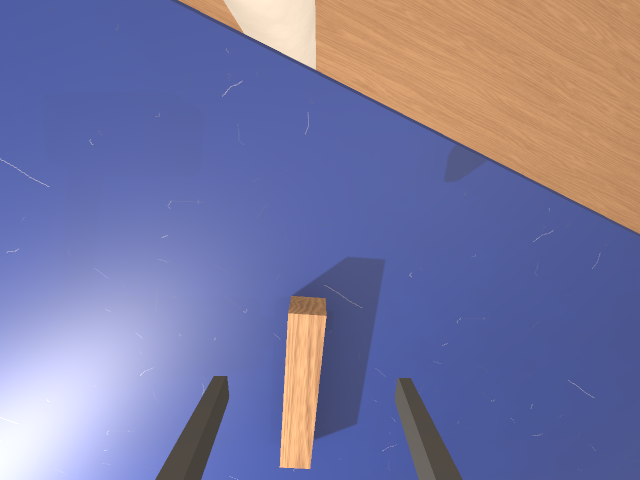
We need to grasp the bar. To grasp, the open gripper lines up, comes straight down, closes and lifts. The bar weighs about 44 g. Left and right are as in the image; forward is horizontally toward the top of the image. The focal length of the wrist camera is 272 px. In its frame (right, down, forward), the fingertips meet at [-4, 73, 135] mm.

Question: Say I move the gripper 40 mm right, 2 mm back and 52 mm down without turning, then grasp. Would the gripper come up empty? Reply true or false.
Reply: true
